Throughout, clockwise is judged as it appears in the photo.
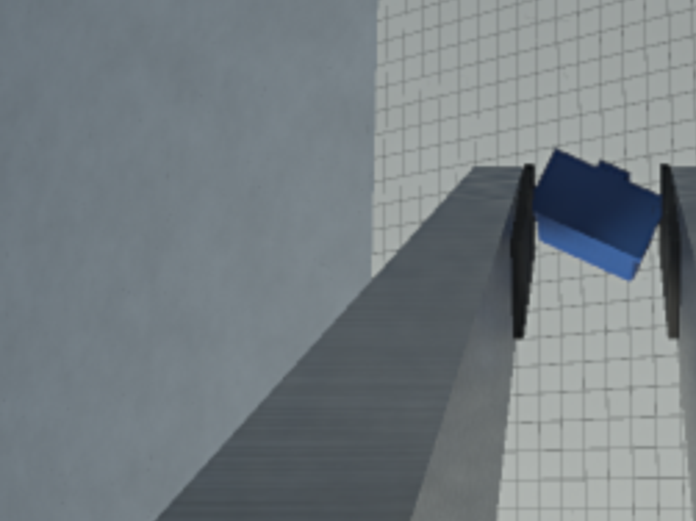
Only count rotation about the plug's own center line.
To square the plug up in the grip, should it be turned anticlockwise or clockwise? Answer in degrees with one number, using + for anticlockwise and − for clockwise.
25
